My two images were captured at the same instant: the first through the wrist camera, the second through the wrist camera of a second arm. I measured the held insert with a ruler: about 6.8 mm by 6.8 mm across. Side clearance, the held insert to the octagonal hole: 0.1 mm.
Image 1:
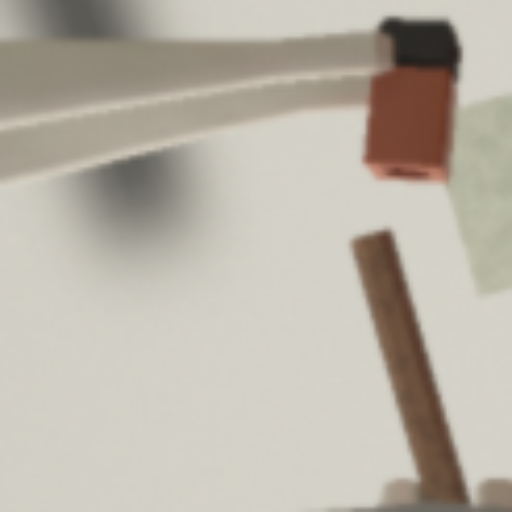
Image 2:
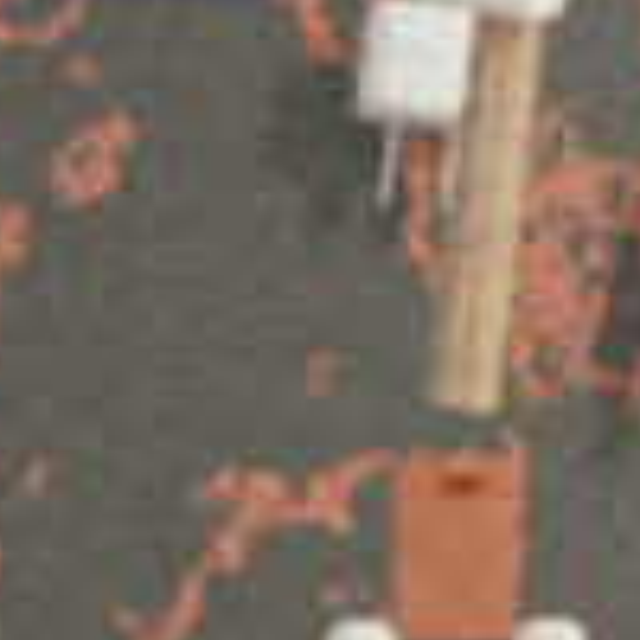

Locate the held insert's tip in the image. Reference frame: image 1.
(370, 234)
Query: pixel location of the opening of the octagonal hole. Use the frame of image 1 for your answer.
(407, 174)
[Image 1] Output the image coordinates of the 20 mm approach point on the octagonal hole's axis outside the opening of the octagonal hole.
(395, 302)
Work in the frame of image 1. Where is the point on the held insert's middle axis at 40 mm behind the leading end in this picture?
(442, 481)
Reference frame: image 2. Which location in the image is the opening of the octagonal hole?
(452, 484)
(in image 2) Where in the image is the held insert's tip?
(460, 409)
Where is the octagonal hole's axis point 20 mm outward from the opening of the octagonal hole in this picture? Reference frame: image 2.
(451, 295)
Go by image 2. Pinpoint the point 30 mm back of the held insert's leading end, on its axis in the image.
(496, 112)
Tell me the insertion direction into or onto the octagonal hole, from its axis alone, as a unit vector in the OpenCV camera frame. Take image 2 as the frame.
[0.00, 0.95, 0.32]
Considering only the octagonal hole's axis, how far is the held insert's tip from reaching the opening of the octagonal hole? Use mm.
10 mm
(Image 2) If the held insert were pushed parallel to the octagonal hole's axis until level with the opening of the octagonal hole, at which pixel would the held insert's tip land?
(461, 501)
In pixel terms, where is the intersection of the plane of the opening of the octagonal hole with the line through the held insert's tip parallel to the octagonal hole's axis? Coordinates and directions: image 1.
(376, 173)
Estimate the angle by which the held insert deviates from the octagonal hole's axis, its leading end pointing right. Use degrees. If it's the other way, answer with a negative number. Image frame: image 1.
-21
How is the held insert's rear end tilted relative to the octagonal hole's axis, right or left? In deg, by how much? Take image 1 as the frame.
Right, 21°
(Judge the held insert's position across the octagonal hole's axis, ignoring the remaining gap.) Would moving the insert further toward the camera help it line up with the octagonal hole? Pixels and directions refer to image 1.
Yes
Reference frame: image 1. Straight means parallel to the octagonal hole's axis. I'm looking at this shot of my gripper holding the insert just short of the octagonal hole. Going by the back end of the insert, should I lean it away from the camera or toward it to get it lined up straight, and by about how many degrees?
Toward the camera, 4°
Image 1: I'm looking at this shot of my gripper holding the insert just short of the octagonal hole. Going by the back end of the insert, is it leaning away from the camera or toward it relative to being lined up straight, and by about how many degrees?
Away from the camera, 4°
